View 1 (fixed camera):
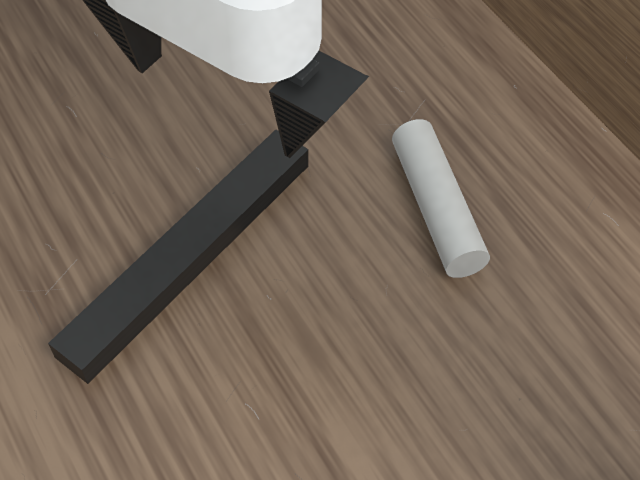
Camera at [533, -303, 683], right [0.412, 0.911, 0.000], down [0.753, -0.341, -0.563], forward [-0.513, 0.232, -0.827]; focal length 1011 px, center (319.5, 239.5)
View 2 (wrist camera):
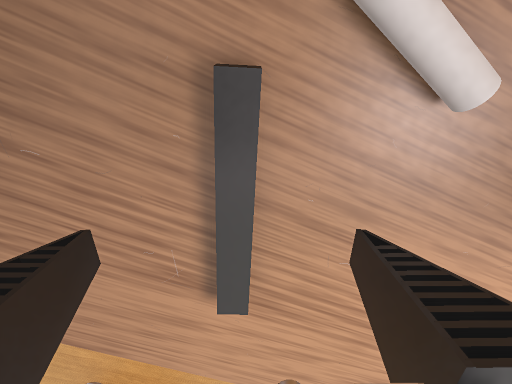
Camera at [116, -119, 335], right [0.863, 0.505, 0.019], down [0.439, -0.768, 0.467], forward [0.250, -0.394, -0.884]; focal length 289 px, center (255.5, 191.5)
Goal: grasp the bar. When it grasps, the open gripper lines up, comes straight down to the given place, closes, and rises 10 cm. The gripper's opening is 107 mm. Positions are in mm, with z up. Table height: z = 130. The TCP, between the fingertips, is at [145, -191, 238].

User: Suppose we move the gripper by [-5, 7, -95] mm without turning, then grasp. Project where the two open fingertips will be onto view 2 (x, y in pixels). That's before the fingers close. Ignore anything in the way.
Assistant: [155, 149] and [310, 150]

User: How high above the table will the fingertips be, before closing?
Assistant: 14 mm

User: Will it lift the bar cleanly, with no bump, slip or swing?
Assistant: Yes
